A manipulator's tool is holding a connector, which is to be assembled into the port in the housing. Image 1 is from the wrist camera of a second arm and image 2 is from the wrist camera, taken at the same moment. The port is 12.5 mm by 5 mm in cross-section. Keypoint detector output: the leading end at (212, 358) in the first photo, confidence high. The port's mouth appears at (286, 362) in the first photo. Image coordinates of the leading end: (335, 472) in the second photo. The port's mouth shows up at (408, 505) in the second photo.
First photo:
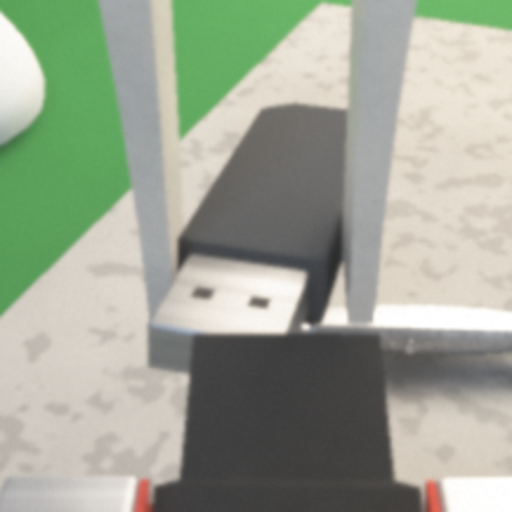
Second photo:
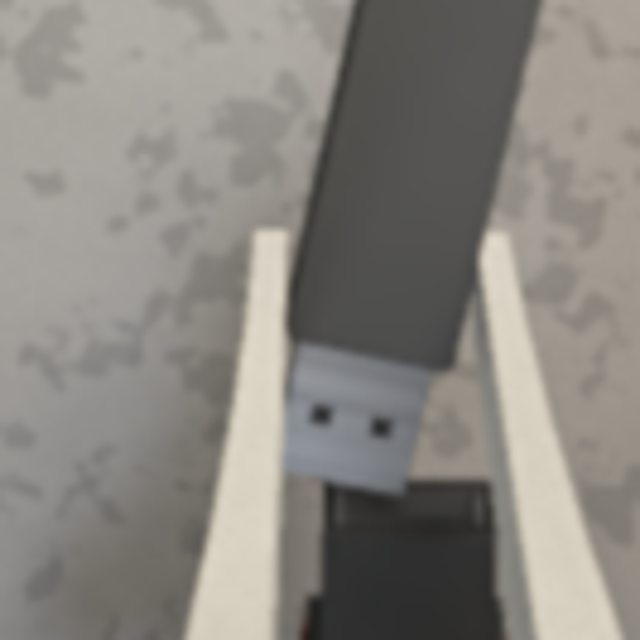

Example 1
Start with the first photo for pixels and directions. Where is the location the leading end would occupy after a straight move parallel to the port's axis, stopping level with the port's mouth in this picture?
(211, 377)
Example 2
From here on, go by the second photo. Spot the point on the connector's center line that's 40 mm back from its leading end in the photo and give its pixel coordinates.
(438, 32)
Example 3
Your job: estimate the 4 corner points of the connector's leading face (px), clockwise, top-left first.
(268, 447), (400, 475), (404, 498), (268, 469)
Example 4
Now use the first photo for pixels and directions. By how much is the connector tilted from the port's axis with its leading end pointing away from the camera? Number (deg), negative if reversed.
-14
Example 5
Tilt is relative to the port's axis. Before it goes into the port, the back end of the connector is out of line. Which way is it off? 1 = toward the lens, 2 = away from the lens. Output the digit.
2
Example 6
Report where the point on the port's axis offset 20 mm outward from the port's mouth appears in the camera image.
(285, 195)
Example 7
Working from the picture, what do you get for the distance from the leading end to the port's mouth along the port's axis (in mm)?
1.9 mm
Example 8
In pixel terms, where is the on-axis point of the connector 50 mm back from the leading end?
(321, 128)
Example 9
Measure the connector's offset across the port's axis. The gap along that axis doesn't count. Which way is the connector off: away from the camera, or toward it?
away
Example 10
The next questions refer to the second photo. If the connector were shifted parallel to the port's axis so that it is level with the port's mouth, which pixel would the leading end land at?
(335, 490)
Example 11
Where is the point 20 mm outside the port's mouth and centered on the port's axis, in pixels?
(411, 308)
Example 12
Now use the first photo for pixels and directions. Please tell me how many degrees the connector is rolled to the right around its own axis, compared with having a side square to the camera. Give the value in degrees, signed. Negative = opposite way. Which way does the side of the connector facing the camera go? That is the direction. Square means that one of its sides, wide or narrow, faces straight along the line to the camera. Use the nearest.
-21
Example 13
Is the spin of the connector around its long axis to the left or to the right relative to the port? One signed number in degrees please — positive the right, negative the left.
0
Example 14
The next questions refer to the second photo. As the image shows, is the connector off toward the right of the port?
No
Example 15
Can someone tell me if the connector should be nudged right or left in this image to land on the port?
It should be nudged right.
